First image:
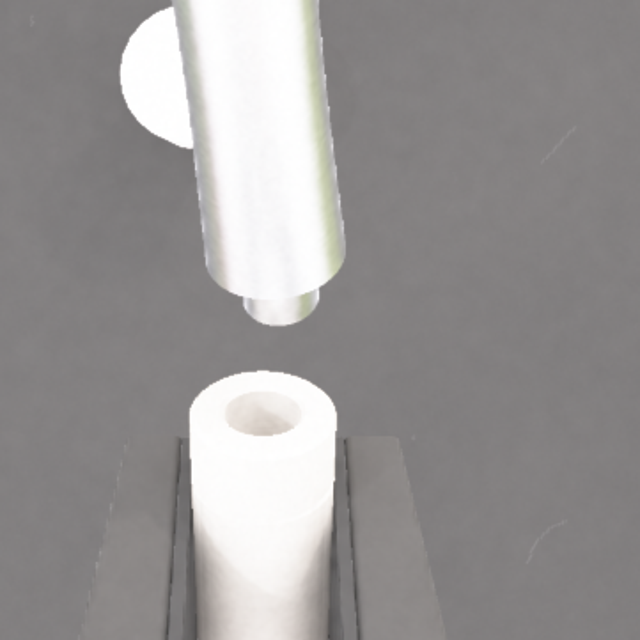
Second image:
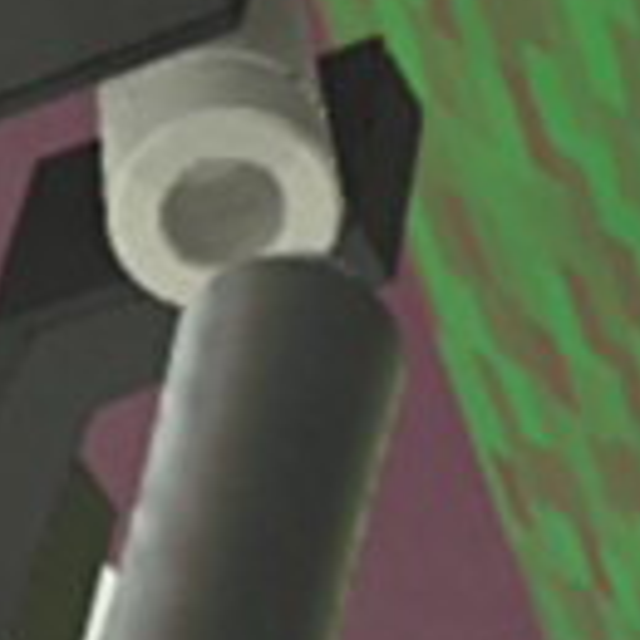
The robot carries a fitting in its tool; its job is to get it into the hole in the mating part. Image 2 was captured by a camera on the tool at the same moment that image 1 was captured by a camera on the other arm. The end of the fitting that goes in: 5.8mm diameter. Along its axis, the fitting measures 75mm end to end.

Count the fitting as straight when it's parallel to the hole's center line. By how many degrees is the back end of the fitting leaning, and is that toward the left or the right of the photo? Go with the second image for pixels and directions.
12.5°, toward the left.
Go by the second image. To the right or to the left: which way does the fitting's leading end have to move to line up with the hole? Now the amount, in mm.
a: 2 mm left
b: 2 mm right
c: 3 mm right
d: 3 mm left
d
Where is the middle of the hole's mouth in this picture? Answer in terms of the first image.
[262, 410]
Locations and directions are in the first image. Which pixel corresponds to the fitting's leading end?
[281, 300]
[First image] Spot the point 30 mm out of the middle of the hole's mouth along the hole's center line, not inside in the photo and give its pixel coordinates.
[262, 36]
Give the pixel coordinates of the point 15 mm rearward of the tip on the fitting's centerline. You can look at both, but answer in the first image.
[261, 138]
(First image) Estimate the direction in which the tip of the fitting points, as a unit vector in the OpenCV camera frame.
[0.10, 0.79, 0.60]
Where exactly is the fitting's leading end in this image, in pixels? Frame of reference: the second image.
[304, 299]
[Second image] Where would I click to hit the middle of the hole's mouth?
[225, 215]
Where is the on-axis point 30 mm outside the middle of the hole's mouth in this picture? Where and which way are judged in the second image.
[276, 579]
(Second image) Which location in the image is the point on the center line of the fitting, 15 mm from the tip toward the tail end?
[258, 480]
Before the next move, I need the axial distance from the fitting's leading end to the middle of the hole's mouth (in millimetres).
8
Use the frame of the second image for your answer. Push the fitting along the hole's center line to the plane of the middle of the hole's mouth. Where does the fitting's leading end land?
[289, 212]
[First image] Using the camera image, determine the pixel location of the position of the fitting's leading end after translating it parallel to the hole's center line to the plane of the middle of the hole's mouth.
[280, 389]
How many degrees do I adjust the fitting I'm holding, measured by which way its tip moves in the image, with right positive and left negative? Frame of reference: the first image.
-5.6°
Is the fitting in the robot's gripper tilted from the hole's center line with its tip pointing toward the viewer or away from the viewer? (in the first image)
Away
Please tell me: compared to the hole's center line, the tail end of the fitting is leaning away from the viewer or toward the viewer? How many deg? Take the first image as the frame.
11.3 degrees toward
